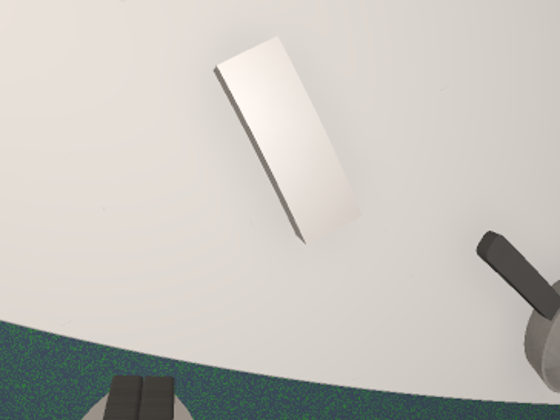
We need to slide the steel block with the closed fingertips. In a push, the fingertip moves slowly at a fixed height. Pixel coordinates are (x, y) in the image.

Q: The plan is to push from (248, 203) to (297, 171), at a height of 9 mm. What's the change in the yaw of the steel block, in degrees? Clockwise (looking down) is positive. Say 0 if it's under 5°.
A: -24
